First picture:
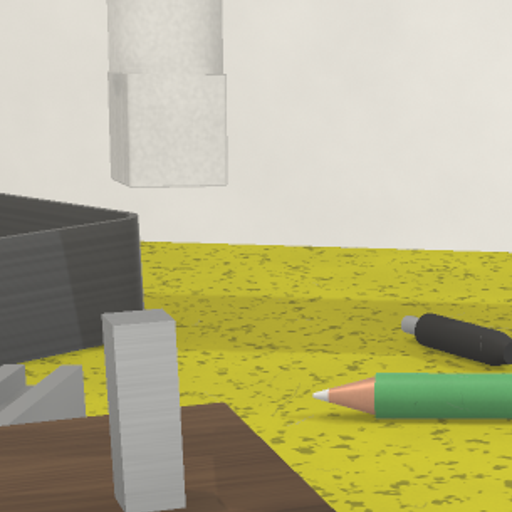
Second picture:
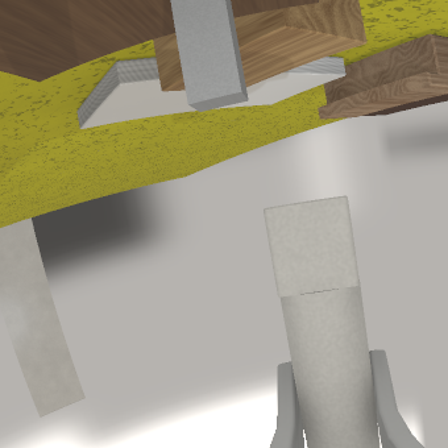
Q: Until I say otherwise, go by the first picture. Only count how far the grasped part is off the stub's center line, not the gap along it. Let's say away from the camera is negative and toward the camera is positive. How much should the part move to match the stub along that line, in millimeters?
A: -12.2 mm
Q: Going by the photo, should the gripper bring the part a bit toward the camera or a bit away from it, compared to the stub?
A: A bit away from the camera, 12.2 mm.
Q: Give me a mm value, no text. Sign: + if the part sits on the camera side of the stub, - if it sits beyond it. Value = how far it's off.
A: 12.2
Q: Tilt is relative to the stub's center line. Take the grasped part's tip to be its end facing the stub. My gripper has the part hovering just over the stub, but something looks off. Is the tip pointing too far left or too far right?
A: Too far left.
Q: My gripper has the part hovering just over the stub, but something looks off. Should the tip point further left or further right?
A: Further right.
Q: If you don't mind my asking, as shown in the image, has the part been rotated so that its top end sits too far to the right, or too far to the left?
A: Its top end sits 2° too far to the right.
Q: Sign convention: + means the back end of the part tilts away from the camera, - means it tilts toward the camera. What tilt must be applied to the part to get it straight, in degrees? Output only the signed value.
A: -2
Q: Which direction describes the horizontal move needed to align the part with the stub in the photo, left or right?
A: Left
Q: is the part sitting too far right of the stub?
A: yes
